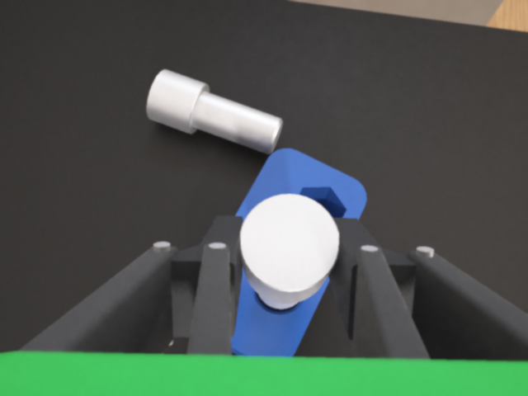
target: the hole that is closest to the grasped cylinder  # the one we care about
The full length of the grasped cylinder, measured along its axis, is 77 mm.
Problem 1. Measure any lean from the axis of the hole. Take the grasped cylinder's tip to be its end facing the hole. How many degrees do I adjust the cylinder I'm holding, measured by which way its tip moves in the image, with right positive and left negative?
-2°
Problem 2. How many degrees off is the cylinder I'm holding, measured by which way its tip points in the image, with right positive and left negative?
2°
